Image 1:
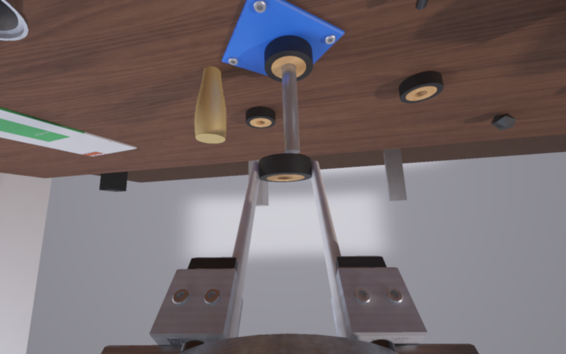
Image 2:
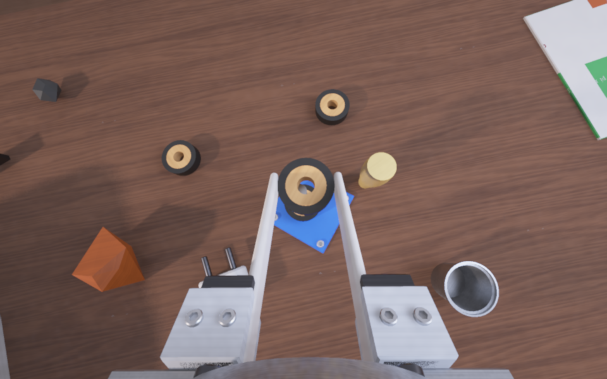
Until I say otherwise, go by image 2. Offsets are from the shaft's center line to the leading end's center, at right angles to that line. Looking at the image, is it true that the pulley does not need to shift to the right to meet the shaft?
Yes
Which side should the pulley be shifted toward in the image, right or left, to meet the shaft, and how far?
Left, 4.1 mm
